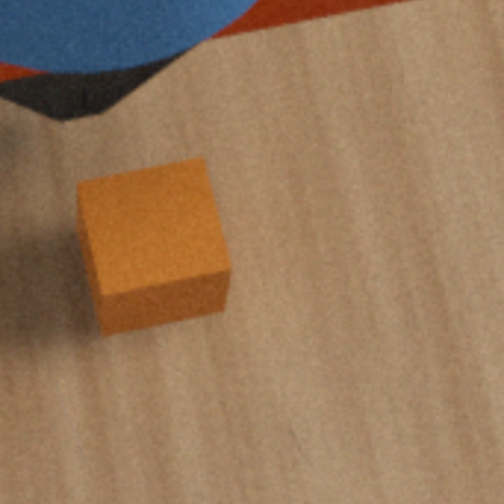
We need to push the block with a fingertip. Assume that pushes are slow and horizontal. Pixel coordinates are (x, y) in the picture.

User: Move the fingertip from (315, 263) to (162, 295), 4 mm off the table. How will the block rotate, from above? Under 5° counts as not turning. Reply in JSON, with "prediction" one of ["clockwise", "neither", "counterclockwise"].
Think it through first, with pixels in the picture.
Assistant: In the picture, it goes mostly left.
The center of mass is at (151, 248). Projected to the push's height, it's at (150, 262).
The push's line passes below the center of mass.
Pushing left, below the center of mass, turns it clockwise.
Answer: {"prediction": "clockwise"}
